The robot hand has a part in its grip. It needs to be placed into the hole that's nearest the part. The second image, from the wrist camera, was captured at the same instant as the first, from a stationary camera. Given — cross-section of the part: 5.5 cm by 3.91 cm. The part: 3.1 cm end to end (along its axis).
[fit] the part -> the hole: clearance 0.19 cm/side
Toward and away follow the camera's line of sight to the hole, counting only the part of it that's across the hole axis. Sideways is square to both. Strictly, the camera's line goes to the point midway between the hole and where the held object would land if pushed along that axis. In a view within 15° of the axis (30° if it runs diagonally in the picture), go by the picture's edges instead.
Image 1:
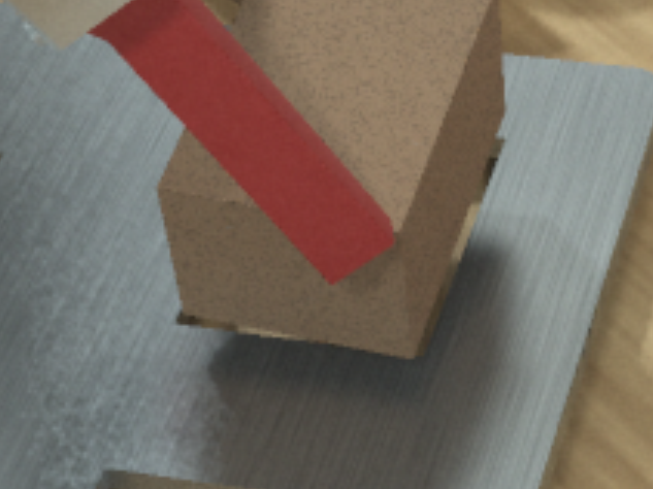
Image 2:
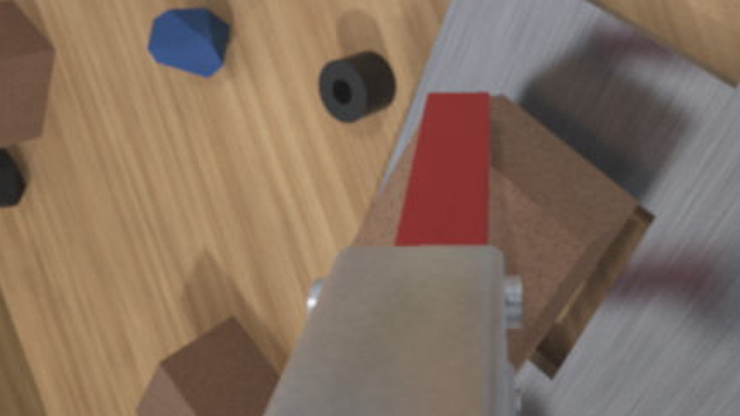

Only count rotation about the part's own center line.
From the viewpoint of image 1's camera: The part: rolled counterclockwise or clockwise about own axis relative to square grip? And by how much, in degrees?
clockwise, 22.6°
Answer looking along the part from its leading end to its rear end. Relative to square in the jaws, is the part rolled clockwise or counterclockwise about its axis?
counterclockwise
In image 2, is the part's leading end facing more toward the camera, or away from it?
away
